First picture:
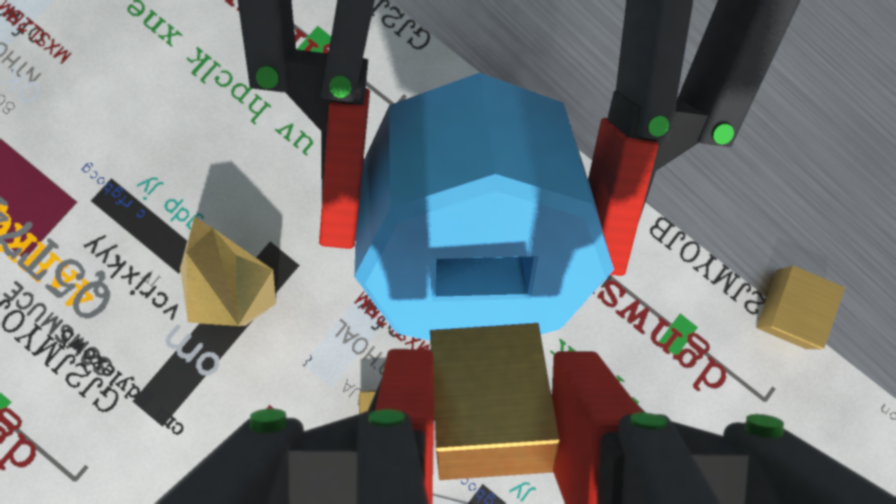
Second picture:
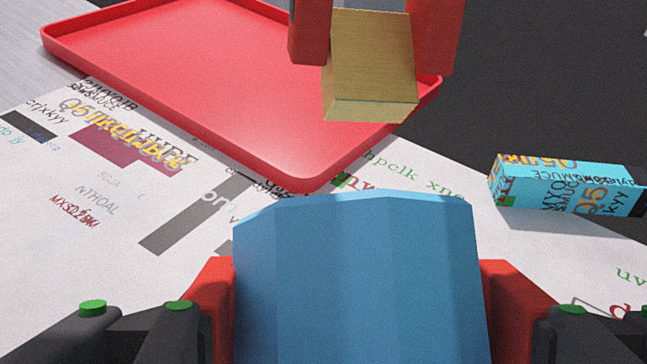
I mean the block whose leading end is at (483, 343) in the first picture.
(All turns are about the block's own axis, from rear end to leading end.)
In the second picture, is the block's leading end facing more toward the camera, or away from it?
toward

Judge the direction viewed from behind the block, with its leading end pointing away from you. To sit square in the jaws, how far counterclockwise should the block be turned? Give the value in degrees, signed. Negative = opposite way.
-3.5

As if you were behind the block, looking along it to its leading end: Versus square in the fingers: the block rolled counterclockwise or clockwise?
counterclockwise

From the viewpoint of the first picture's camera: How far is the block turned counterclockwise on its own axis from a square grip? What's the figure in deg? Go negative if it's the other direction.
3.5

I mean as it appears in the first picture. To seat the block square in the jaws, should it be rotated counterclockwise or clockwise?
clockwise
